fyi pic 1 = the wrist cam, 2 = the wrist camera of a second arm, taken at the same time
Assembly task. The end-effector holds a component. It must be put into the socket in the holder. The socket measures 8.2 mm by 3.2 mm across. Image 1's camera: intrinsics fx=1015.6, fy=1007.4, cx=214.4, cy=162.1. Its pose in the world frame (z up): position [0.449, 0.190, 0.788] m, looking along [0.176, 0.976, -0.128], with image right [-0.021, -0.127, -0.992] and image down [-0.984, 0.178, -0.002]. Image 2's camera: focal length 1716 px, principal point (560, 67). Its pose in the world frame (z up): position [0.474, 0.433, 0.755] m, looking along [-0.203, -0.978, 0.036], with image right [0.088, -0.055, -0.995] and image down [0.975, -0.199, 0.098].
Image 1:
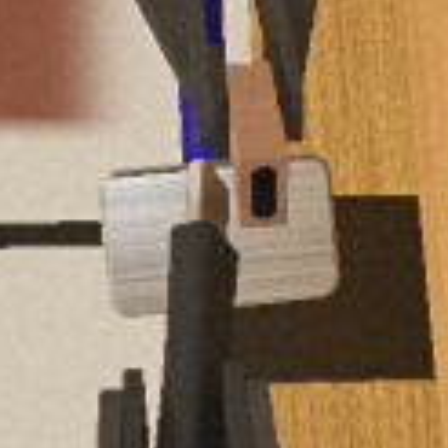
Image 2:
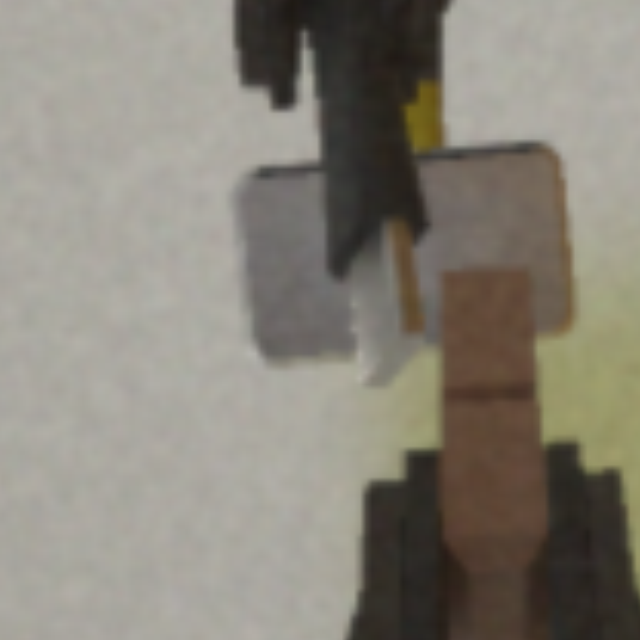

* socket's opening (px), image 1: (263, 193)
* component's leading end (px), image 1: (209, 177)
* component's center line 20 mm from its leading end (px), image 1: (200, 321)
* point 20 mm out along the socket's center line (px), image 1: (283, 306)
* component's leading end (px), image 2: (393, 361)
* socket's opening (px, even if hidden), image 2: (487, 328)
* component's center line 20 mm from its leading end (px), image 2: (364, 143)
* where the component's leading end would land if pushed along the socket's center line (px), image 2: (393, 376)
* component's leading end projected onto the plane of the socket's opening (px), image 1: (209, 169)
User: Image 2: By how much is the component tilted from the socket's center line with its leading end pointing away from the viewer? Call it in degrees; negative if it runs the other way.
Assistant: +14
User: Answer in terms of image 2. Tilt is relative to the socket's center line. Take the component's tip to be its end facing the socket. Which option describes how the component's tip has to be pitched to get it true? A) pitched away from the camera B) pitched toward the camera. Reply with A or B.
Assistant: B
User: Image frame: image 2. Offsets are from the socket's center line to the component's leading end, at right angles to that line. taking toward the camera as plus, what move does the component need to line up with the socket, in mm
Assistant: +4 mm
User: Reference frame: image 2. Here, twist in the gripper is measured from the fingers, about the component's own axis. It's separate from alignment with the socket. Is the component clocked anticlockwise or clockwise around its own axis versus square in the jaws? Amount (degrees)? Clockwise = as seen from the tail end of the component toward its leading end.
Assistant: 28 degrees anticlockwise
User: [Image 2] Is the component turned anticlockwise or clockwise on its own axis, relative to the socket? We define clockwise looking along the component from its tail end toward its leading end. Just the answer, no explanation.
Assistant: anticlockwise
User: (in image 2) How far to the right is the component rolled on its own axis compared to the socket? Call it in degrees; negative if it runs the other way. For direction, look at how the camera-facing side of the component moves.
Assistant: +27
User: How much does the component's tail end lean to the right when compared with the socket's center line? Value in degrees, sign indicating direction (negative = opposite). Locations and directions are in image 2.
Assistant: -7
